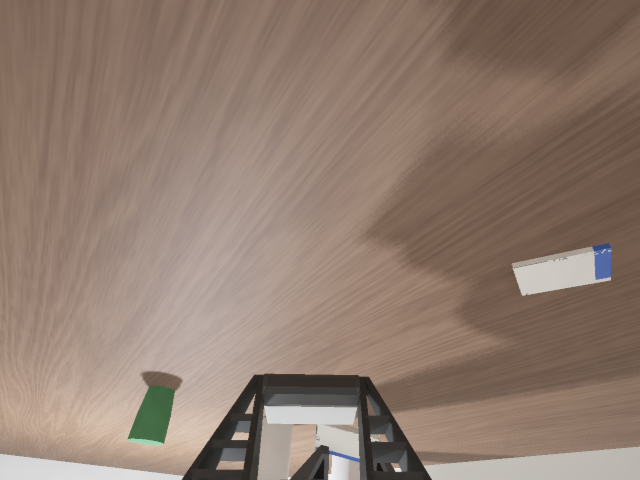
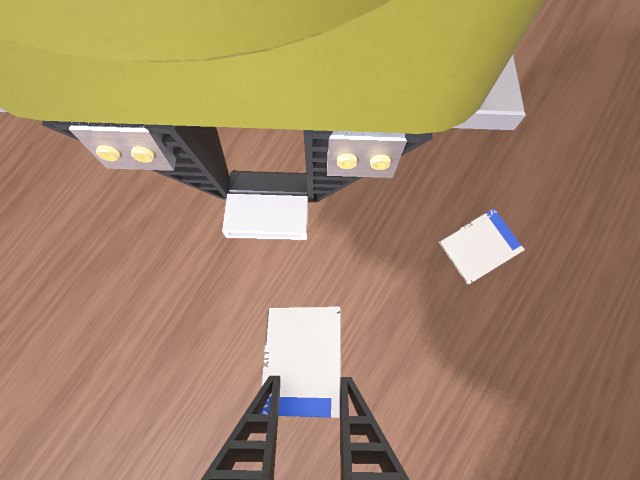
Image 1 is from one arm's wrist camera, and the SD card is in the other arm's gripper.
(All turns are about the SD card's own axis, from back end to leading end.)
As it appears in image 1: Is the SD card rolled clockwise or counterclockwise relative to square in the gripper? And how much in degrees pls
14° clockwise
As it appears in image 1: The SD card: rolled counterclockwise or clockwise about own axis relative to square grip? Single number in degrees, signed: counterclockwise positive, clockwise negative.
-14
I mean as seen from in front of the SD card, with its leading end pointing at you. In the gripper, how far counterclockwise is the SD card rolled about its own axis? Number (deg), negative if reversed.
-14
